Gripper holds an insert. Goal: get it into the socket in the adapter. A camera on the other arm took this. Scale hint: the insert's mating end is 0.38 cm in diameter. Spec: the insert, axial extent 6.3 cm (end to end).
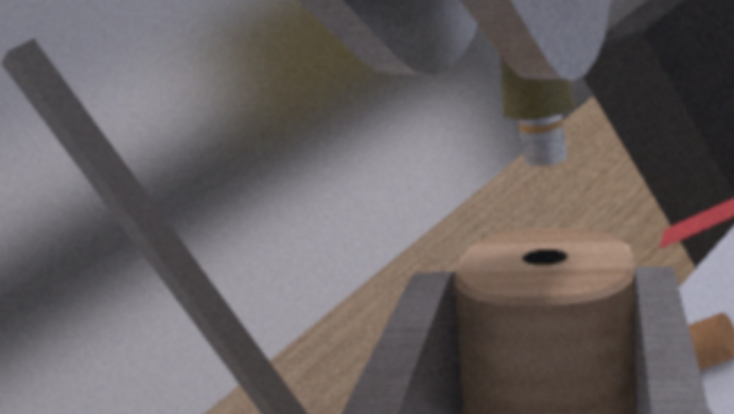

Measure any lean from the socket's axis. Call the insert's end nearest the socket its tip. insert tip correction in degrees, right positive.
-5
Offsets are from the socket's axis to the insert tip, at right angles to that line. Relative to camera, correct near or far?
Far
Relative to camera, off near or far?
Near
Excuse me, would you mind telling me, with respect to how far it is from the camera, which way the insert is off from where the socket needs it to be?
Too near the camera
